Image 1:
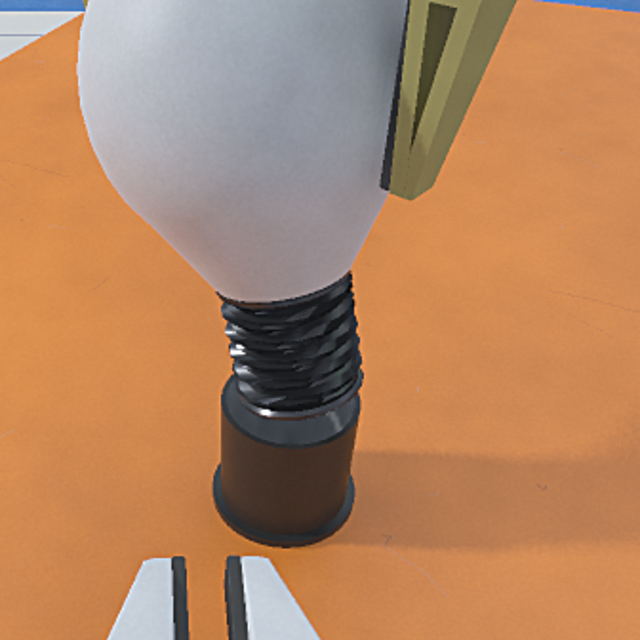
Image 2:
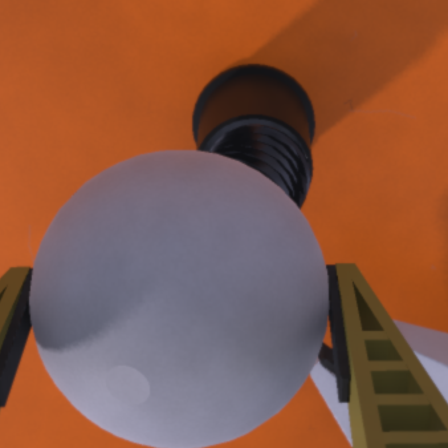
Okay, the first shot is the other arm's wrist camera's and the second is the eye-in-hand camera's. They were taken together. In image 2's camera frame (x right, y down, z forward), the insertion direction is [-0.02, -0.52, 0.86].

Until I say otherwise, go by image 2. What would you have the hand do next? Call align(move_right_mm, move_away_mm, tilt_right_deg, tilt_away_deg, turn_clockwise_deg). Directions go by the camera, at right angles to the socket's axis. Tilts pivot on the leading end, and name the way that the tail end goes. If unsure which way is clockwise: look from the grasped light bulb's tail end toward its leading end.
align(-1.6, 0.9, 15, 1, 0)
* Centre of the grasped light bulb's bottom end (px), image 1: (300, 388)
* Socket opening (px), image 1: (290, 399)
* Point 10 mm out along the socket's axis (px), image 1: (293, 361)
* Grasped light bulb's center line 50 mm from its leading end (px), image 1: (261, 137)
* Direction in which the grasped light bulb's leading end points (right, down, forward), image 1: [0.21, 0.80, 0.56]
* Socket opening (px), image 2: (253, 169)
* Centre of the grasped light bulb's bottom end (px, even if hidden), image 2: (260, 172)
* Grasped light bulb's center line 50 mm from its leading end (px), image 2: (196, 275)
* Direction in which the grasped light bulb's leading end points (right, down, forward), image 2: [0.25, -0.49, 0.83]
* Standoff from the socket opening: 3.3 mm
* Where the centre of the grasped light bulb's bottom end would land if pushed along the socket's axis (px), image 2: (260, 166)
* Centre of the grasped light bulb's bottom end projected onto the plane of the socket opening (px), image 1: (299, 400)

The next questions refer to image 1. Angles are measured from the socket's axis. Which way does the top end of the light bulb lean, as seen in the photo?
Left

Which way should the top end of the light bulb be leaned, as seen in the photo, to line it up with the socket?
Right

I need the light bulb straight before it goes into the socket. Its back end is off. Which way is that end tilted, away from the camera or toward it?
Away from the camera.

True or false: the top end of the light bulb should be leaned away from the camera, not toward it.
False
